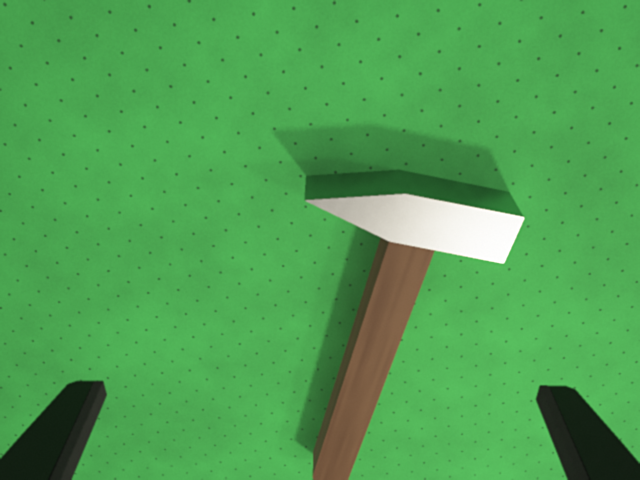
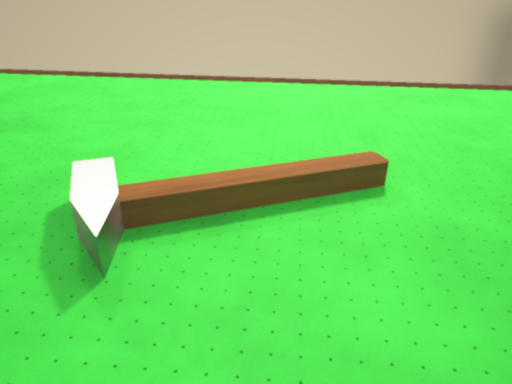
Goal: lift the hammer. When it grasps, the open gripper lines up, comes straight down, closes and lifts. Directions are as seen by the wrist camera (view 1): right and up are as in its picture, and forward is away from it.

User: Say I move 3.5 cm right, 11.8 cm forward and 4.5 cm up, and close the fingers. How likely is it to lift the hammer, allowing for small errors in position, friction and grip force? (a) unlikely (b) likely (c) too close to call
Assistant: b

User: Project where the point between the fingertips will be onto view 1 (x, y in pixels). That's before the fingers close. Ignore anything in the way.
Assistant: (403, 211)

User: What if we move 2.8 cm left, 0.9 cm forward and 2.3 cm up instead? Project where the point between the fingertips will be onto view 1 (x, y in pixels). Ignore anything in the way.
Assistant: (203, 283)

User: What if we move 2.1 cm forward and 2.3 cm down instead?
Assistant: (320, 455)
